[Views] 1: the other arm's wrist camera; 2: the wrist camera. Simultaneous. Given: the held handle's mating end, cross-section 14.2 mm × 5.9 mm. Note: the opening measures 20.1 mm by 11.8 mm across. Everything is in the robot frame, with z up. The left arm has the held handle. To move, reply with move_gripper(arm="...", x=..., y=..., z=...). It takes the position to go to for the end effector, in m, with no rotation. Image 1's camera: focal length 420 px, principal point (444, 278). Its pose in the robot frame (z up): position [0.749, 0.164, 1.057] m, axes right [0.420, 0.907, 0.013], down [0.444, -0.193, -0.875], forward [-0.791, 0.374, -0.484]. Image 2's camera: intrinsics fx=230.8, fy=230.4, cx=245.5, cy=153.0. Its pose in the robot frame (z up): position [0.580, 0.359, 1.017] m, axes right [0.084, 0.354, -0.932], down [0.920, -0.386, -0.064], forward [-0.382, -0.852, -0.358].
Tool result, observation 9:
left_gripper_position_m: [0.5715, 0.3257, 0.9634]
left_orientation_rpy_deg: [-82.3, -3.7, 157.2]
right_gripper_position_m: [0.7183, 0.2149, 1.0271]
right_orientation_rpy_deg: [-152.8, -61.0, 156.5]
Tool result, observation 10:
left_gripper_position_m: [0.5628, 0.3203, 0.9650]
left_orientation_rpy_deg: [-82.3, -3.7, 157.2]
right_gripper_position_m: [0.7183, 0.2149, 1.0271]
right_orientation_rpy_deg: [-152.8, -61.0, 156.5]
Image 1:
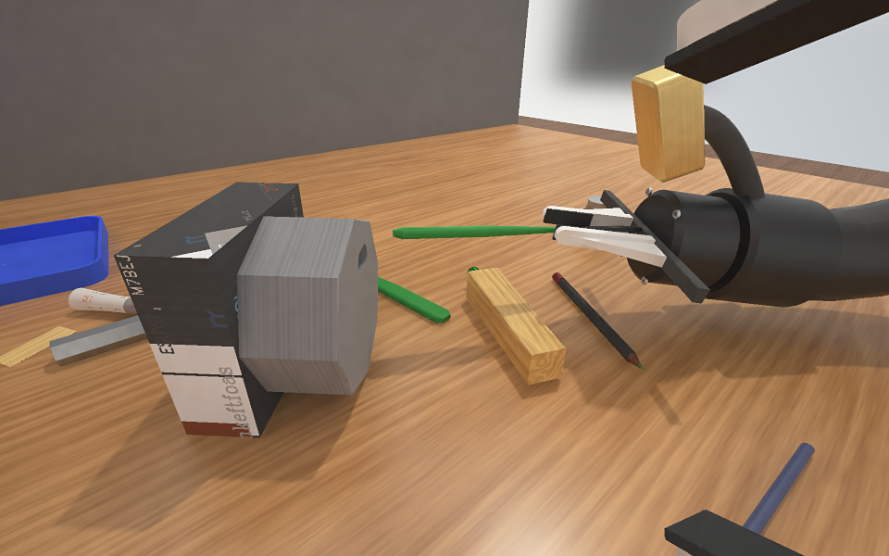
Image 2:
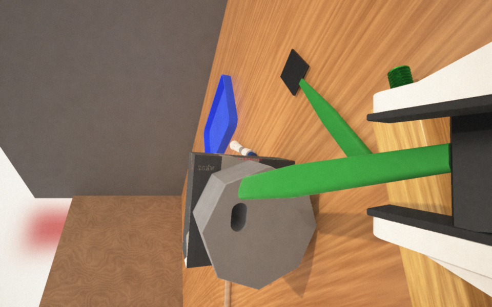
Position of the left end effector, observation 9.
[0.5715, 0.3257, 0.9634]

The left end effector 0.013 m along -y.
move_gripper(arm="left", x=0.5628, y=0.3073, z=0.9650)
